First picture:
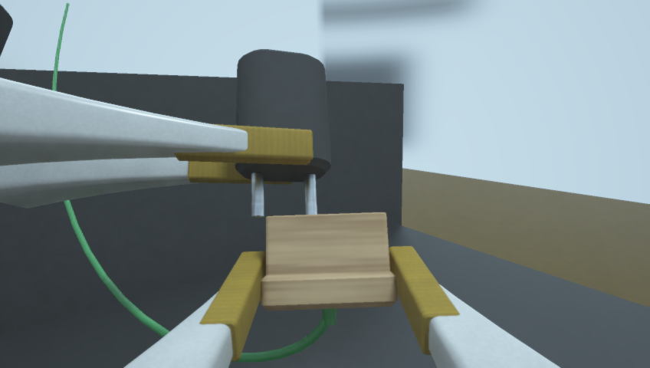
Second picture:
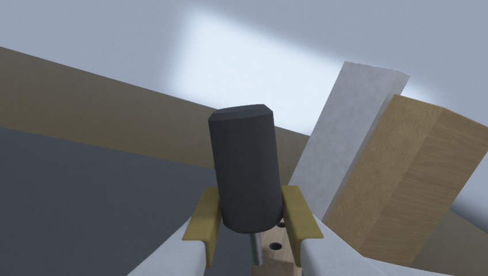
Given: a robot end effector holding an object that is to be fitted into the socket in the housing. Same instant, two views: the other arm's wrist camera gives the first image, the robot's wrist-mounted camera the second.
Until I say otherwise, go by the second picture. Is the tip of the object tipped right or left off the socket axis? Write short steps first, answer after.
Tip at (257, 248)
50 mm back along its center line: (243, 136)
If it were straight, that would be at (255, 136)
The difference has a component of 11.4 px left
At about 2.49 px/mm, that's 11.4 / 2.49 = 4.6 mm
Its tail end leans asin(4.6 / 50) = 5° that way, so its tip points right
=> Right
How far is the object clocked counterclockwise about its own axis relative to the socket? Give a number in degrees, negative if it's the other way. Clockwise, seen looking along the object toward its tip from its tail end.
+15
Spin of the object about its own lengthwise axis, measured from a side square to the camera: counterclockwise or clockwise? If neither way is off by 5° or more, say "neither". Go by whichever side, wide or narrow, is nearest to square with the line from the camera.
neither
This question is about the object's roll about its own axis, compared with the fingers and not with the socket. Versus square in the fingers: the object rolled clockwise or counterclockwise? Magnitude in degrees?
0°
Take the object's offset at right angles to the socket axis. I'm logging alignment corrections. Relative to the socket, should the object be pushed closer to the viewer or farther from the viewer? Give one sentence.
It should be pushed farther from the viewer.
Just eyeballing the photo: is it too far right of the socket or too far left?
It's too far left.
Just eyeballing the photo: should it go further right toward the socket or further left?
It should go further right.
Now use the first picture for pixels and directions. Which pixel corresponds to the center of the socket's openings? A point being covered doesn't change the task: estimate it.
(326, 217)
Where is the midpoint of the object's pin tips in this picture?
(285, 218)
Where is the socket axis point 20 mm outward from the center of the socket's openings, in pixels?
(324, 158)
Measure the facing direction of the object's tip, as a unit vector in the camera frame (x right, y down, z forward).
[0.05, 0.96, -0.28]
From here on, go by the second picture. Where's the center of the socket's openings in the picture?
(278, 234)
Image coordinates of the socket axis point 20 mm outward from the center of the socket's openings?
(278, 195)
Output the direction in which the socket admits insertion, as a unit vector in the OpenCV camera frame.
[0.03, 0.98, 0.19]
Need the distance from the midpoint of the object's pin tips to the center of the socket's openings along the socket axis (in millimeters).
0.8
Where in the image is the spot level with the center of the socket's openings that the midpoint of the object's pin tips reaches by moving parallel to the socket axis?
(257, 250)
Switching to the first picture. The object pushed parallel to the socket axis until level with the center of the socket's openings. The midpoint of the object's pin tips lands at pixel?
(285, 220)
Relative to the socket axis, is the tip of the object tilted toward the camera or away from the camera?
Toward
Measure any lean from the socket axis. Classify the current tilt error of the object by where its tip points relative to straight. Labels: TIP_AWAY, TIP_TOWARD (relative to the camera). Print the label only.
TIP_TOWARD
